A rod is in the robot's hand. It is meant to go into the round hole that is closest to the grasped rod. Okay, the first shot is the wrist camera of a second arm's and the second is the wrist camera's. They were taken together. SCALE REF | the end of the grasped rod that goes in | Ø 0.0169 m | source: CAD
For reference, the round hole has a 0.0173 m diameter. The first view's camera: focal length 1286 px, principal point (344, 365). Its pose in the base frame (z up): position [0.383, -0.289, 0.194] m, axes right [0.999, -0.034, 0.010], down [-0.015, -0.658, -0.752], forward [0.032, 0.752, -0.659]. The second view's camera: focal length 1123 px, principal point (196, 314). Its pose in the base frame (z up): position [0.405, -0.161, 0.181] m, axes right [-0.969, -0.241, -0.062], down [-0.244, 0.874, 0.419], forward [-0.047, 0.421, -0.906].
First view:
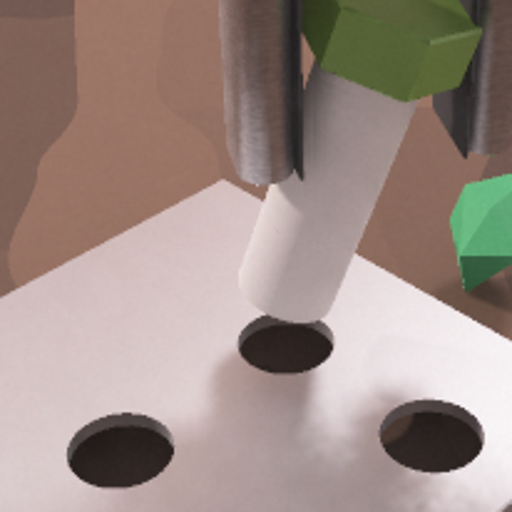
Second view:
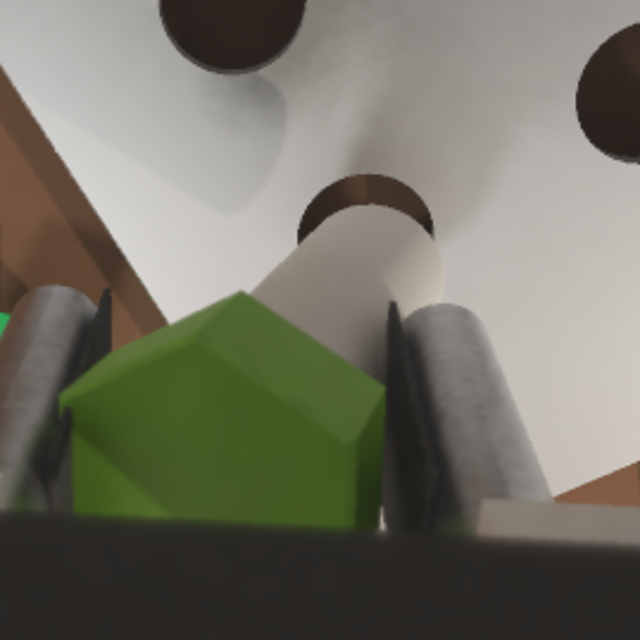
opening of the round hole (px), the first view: (286, 342)
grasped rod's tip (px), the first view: (285, 289)
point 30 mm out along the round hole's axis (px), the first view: (282, 200)
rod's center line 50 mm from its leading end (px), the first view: (384, 33)
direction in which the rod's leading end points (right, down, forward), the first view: [-0.32, 0.72, 0.62]
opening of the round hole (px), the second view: (365, 239)
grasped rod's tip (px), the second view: (371, 275)
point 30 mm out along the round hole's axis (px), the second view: (387, 344)
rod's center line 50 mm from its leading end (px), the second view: (229, 463)
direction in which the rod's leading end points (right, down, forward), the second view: [0.36, -0.32, 0.88]
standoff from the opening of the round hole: 11.7 mm
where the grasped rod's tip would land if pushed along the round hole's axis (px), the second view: (364, 239)
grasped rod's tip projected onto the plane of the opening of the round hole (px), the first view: (286, 341)
